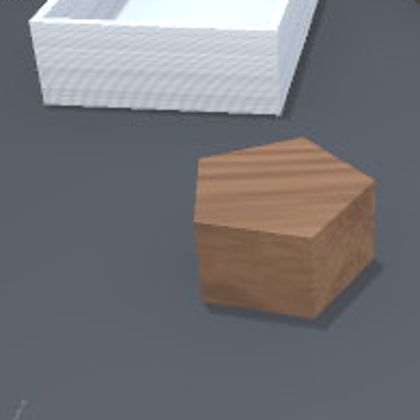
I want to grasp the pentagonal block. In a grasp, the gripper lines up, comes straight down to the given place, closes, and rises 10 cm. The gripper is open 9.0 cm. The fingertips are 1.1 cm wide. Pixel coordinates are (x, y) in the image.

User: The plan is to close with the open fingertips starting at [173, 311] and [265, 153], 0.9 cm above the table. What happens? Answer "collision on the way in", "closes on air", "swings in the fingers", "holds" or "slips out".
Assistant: holds
